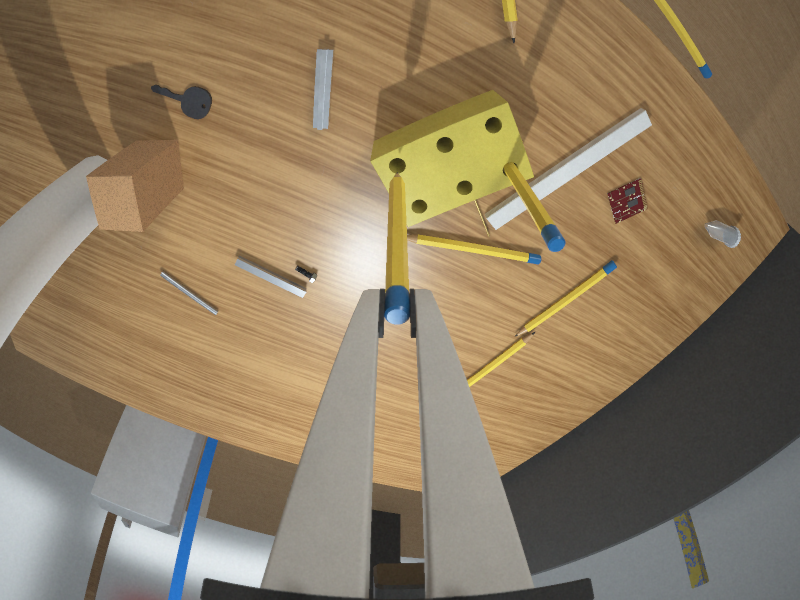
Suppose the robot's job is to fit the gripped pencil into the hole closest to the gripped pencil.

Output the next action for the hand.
It's lined up and straight, so push it straight in.
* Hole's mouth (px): (397, 165)
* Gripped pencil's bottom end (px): (397, 172)
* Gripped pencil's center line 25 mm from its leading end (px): (397, 187)
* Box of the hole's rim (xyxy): [388, 158, 405, 173]
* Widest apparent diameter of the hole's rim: 17 px
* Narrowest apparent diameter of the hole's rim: 15 px
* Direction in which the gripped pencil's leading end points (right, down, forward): [0.00, -0.66, 0.75]
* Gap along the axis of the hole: 12.0 mm
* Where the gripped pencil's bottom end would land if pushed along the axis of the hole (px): (397, 166)
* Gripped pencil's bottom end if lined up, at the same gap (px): (397, 172)
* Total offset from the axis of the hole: 0.6 mm
